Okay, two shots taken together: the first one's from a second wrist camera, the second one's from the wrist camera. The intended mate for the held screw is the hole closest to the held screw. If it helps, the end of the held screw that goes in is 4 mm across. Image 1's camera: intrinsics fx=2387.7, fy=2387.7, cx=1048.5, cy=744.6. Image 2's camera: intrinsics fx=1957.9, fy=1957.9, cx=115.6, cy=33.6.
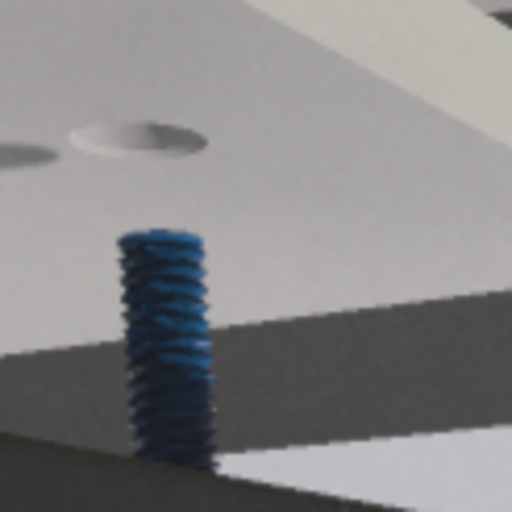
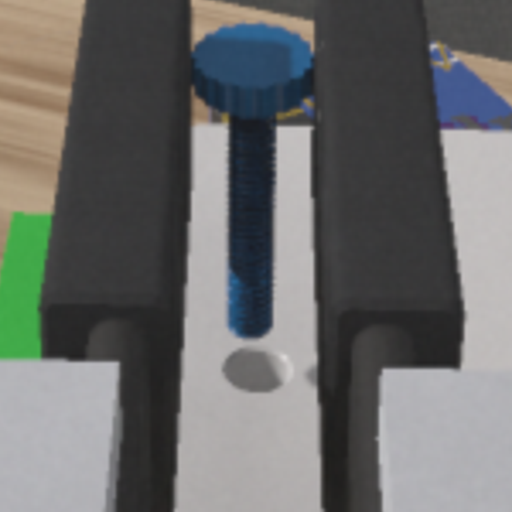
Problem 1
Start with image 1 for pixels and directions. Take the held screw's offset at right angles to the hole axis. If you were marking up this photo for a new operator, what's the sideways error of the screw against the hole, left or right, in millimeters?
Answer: Right, 0.7 mm
